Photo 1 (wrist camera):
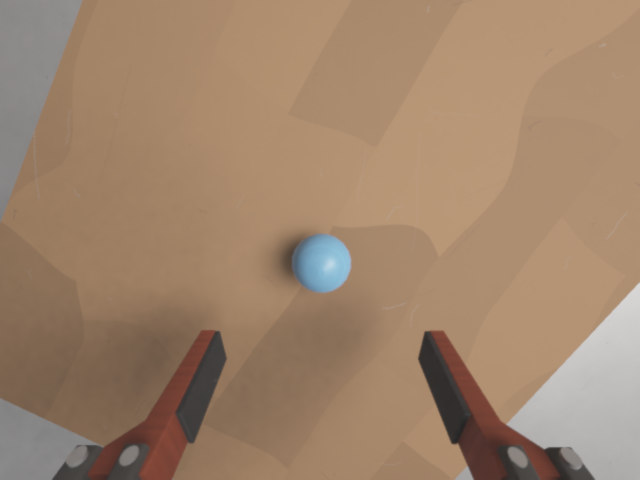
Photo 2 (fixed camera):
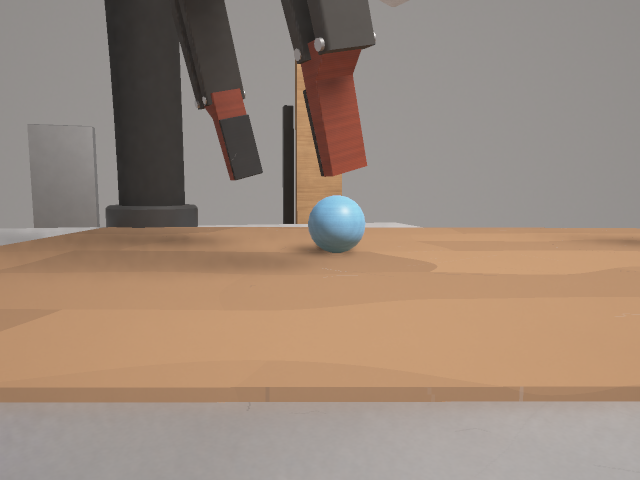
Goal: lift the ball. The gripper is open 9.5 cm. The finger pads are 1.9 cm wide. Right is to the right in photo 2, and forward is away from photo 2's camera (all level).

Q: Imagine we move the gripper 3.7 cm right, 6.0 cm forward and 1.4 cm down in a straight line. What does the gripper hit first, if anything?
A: Nothing
